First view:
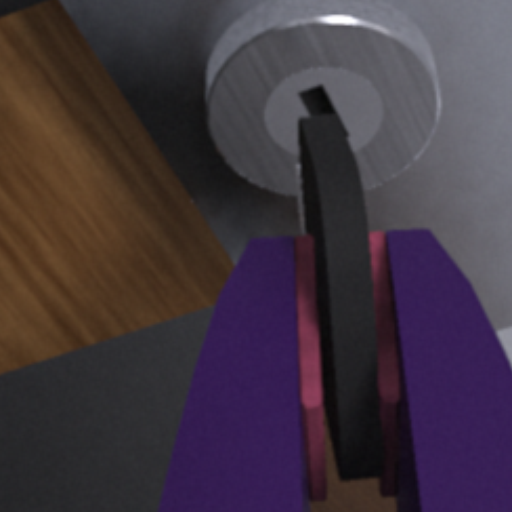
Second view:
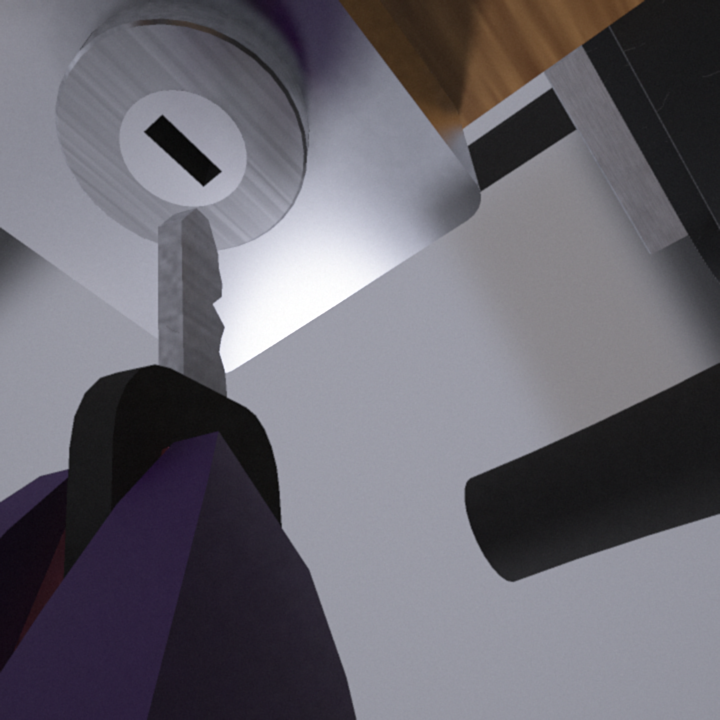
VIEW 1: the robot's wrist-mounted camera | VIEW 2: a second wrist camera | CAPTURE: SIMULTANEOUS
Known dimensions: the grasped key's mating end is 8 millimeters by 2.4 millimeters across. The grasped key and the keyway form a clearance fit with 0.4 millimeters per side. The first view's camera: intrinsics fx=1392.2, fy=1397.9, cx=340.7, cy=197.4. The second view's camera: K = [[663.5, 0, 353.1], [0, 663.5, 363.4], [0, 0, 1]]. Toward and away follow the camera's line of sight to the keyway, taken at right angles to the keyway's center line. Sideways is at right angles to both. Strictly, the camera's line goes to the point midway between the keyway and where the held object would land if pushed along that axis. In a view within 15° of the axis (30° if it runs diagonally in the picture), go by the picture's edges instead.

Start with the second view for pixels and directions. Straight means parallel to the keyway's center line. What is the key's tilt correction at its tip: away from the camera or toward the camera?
The tip needs 21° away from the camera.
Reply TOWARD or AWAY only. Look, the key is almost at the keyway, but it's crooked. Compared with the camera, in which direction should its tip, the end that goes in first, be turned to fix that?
AWAY
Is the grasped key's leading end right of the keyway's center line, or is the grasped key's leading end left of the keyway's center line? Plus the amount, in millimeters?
right, 2.7 mm
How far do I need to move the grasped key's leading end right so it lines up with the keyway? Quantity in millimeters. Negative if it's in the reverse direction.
-2.7
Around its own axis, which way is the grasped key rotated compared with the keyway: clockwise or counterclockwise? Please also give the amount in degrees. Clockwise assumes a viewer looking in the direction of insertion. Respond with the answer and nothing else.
clockwise, 20 degrees
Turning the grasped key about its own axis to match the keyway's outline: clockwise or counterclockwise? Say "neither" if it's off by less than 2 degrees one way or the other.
counterclockwise
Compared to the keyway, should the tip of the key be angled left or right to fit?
Right.
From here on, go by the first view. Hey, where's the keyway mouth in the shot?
[323, 114]
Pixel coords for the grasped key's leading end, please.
[307, 182]
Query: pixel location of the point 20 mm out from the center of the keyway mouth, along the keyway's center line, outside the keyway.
[334, 235]
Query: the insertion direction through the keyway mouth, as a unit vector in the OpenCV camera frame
[-0.07, -0.69, 0.72]
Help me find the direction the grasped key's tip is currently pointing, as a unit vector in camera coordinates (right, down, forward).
[-0.11, -0.31, 0.95]
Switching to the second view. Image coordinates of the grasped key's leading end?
[191, 217]
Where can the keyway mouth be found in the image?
[183, 151]
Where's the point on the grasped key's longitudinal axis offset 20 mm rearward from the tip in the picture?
[195, 410]
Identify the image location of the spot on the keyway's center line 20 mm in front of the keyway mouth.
[147, 258]
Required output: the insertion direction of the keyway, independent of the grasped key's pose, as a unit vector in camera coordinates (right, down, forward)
[-0.02, -0.71, 0.70]
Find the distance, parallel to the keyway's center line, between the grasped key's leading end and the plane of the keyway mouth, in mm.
12.7 mm
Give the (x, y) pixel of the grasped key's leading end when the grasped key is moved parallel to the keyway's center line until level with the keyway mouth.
[209, 154]
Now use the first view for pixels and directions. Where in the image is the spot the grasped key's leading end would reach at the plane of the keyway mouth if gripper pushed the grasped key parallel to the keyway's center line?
[302, 108]
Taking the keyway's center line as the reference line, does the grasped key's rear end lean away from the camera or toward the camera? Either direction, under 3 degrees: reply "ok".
toward
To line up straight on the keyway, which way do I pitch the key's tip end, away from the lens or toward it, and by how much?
Toward the lens, 25°
